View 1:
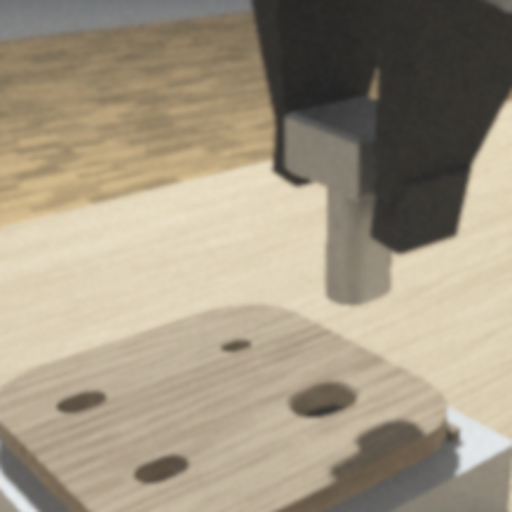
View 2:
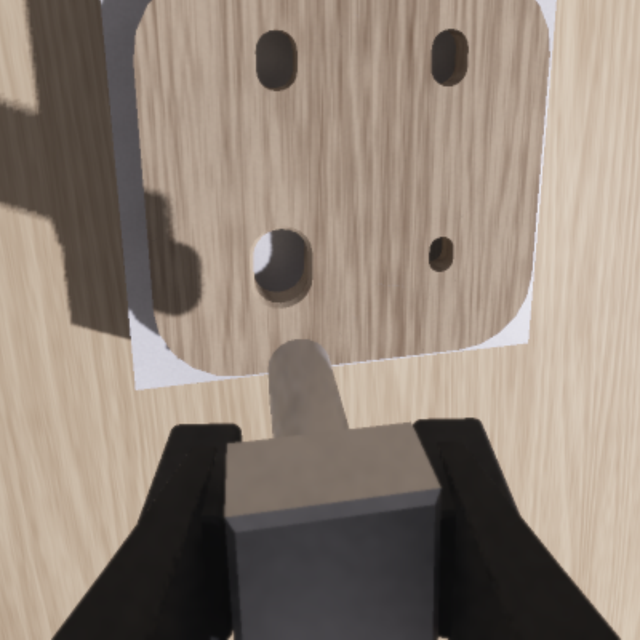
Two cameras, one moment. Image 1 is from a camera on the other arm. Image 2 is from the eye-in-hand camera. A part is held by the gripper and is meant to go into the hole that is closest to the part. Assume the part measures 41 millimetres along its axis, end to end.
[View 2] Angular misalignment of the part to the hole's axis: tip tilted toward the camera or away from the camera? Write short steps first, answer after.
If it were straight, the part would be seen about 35° from end-on
It's seen about 33° from end-on
Its tail end leans 35 - 33 = 2° toward the camera, so its tip points away from the camera
So: Away
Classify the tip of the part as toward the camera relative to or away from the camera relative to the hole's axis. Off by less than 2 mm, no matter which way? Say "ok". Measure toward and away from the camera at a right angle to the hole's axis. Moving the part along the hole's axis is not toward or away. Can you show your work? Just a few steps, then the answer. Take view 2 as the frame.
View 2: tip at (299, 381), hole at (281, 268)
View 1: tip at (358, 291), hole at (323, 399)
Let g be the gap along the axis, d the offset away from view 2's camera, and s the offset to the right in view 2
s ≈ -2.6 mm
In view 2 it looks 19.8 mm out along the axis: 0.41 g + 0.91 d + 0.02 s = 19.8
In view 1 it looks 24.9 mm out along the axis: 0.86 g + 0.4 d + 0.31 s = 24.9
Solving: g = 25.0 mm, d = 10.6 mm
So: Away
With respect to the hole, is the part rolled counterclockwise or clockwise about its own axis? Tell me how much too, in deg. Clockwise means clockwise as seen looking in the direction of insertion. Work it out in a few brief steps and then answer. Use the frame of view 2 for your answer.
Across its tip, its midline runs from (268, 384) to (330, 377)
Matched to the hole, that would run from (268, 383) to (330, 378)
So it's rolled about 1° counterclockwise
So: Counterclockwise, 1°
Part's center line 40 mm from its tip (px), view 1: (362, 118)
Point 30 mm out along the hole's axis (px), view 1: (321, 283)
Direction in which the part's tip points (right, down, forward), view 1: [-0.02, 0.83, 0.55]
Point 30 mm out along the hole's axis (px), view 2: (304, 340)
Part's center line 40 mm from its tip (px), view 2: (338, 595)
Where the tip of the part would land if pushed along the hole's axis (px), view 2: (282, 313)
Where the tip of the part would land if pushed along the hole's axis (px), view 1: (358, 384)
